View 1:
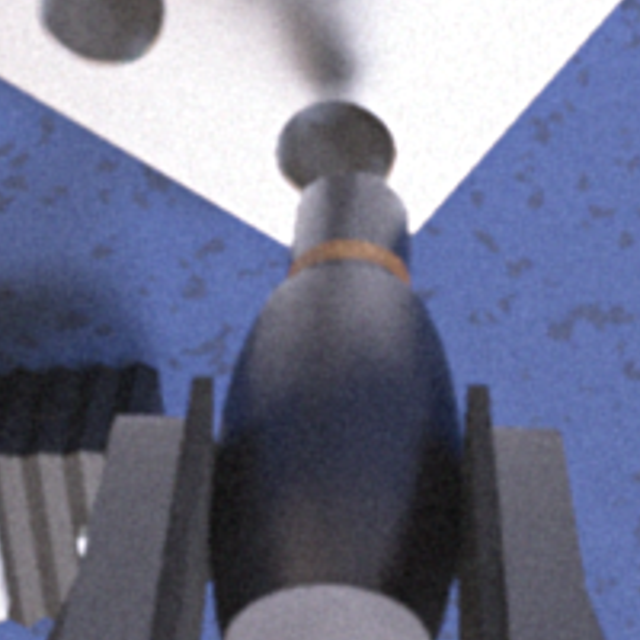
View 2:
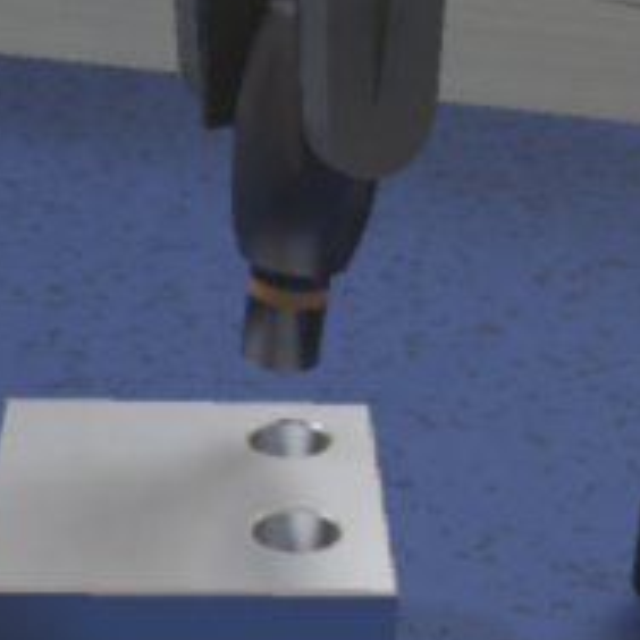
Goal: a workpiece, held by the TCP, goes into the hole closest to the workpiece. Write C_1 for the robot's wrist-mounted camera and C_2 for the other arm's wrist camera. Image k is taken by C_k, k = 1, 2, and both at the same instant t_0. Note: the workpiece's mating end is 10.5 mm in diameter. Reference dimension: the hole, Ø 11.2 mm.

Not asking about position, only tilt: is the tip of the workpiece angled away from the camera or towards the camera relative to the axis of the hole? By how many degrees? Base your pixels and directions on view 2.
4° towards
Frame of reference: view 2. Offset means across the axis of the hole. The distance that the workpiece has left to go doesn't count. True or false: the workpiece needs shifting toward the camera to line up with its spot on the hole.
True
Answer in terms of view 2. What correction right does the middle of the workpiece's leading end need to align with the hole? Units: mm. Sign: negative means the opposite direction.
2
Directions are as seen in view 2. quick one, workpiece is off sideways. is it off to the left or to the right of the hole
to the left
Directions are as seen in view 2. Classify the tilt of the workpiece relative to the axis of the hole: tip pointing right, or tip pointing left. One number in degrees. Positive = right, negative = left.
-7
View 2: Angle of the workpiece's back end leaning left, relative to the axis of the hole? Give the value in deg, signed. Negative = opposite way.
-7
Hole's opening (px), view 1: (336, 153)
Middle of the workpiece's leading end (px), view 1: (352, 215)
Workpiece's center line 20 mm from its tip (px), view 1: (342, 389)
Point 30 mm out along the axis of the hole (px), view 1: (324, 364)
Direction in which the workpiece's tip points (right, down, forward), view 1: [0.00, -0.53, 0.85]
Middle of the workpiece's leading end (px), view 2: (279, 359)
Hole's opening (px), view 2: (289, 438)
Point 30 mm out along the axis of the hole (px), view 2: (295, 218)
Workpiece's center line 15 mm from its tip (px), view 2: (294, 246)
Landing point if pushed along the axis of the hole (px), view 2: (277, 434)
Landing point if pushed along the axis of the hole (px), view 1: (354, 147)
